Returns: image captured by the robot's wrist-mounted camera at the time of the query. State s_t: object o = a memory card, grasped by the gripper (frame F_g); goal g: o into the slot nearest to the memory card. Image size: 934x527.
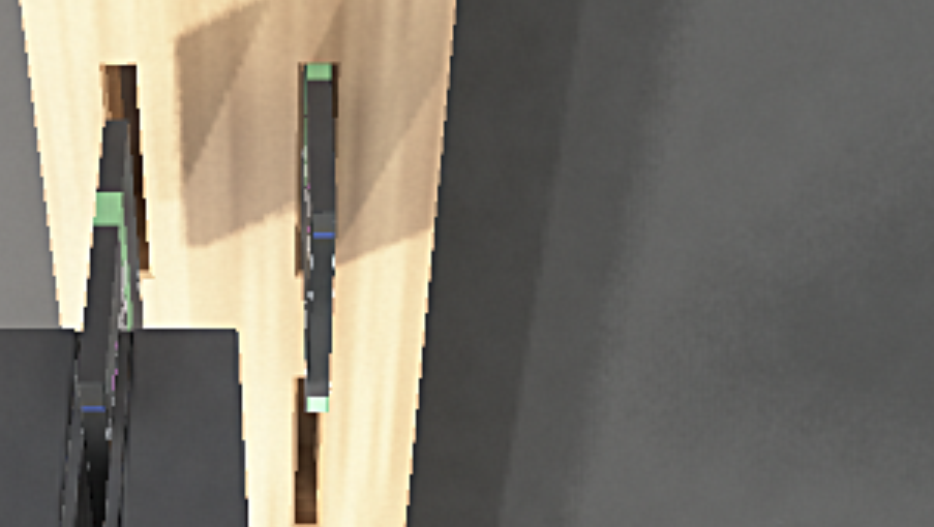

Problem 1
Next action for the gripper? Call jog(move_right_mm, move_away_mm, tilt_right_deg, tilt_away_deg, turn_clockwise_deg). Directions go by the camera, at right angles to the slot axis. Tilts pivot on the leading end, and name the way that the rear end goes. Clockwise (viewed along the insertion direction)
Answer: jog(0.0, 0.1, 0, 0, 0)
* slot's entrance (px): [128, 177]
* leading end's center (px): [125, 225]
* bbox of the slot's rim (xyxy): [105, 67, 149, 274]
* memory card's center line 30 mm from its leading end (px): [104, 471]
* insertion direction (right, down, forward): [0.00, -0.76, 0.65]
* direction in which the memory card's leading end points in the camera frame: [0.00, -0.76, 0.65]
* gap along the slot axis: 7.0 mm
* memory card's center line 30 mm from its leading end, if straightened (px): [106, 471]
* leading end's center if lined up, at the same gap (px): [125, 226]
